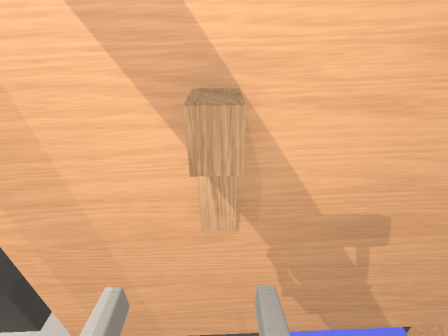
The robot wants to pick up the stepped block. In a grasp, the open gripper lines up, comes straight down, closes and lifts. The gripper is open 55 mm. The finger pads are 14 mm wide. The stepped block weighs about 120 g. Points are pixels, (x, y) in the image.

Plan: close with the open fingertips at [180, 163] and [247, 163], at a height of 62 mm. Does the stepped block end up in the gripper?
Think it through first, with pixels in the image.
Way in: clear.
The fingers overlap it by 6 mm from their tips.
Width at the pads: 43 mm
Once gripped, the pads press on it head-on.
Weight: about 120 g
Center of mass: [216, 147], 1 mm horizontally from the middle of where it's gripped
The pads can hold that.
Answer: Yes
